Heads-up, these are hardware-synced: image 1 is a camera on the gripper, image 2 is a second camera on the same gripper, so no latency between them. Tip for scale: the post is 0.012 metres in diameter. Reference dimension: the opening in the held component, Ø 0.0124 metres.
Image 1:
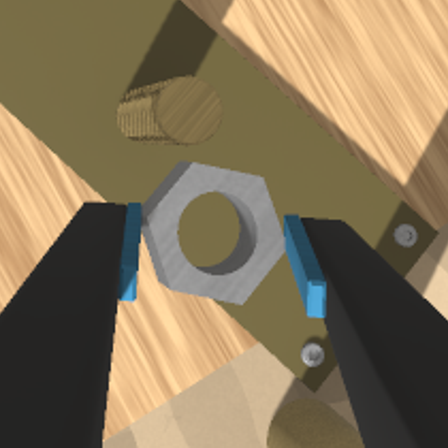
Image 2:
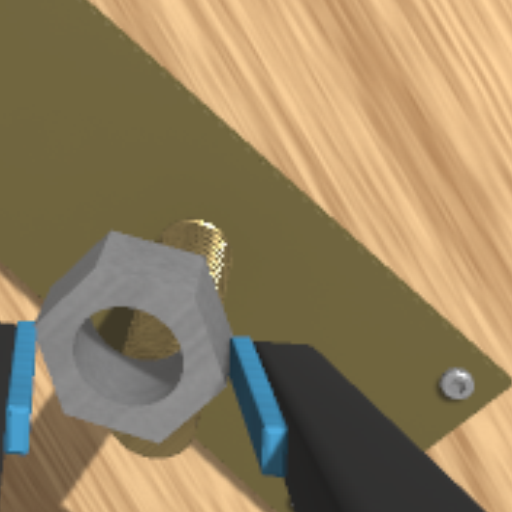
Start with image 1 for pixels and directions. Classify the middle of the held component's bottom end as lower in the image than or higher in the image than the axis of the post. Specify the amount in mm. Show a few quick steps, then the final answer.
Leading end at (202, 227), post at (190, 110)
Gap along the axis ≈ 7.1 mm
Pushed straight on, it lands at (192, 223)
Its miss has a component of 113.2 px down in the image
Scale that way ≈ 6.03 px/mm
Offset = 113.2 / 6.03 = 18.8 mm
=> Lower, 18.8 mm
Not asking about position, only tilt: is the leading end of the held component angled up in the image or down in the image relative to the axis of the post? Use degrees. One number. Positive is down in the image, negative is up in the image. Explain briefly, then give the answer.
Leading end at (202, 227)
10 mm back along its center line: (217, 232)
If it were straight, that would be at (216, 232)
The difference has a component of 0.2 px down in the image
At about 6.78 px/mm, that's 0.2 / 6.78 = 0.0 mm
Its rear end leans asin(0.0 / 10) = 0° that way
=> 0
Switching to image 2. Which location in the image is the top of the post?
(150, 419)
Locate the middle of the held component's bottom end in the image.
(141, 313)
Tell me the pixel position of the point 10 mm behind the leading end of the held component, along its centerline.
(127, 355)
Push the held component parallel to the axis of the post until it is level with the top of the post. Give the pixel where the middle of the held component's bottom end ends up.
(150, 285)
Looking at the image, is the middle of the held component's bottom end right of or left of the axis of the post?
Left
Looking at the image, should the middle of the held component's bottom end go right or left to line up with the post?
Right
